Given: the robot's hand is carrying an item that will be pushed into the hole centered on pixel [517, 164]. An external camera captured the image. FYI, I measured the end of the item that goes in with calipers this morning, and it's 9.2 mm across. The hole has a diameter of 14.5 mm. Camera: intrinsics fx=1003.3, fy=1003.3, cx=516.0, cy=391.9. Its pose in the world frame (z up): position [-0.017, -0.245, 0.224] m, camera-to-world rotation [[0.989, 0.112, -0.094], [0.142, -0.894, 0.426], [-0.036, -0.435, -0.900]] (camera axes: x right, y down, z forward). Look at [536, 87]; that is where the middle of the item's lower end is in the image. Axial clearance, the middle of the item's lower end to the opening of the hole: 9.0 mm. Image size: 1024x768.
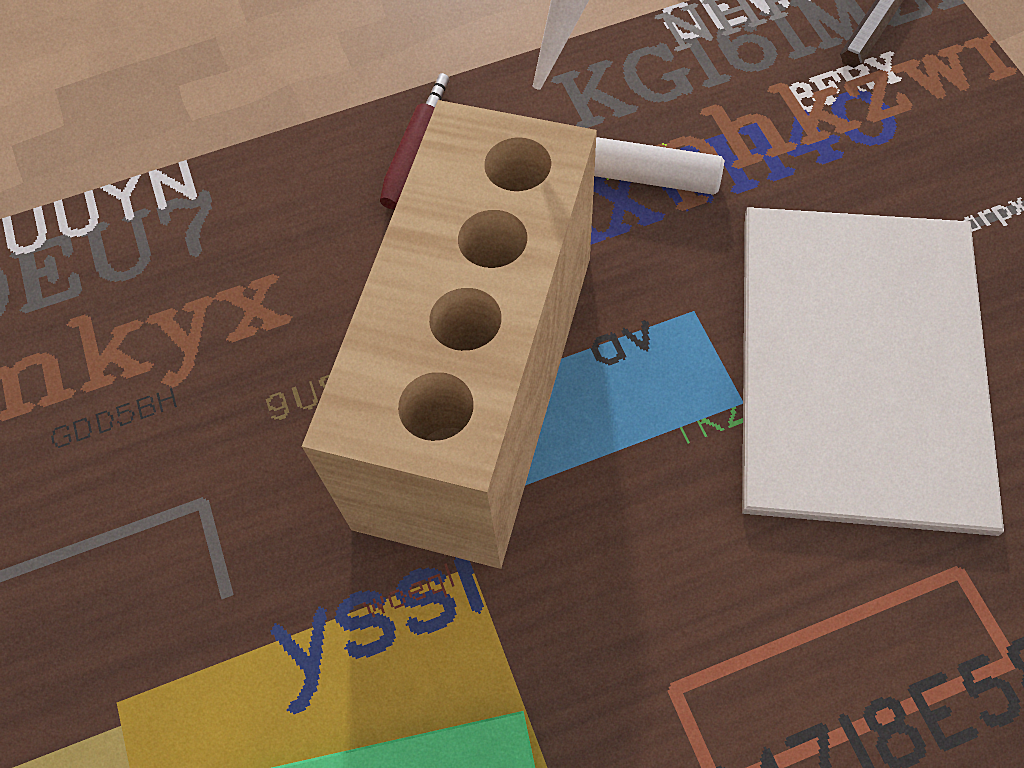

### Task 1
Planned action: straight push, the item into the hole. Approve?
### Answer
No. Swing the item's back end 22° left and 25° towards the camera, pivoting on its leading end. Shift the item 5 mm left and 13 mm towards the camera. Then push it straight in.
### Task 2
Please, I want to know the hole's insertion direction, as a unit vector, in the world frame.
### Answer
[0.00, 0.00, -1.00]
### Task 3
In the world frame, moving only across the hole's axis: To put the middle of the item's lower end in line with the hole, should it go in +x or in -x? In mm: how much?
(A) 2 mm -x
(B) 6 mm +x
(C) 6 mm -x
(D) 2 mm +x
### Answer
A
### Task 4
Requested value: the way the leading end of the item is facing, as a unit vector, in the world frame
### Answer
[-0.30, -0.45, -0.84]
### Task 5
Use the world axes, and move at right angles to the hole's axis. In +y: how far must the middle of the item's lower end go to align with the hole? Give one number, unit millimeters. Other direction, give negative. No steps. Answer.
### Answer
-13
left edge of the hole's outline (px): [484, 165]
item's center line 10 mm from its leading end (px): [553, 43]
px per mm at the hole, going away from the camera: 3.7
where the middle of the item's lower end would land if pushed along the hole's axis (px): [537, 116]
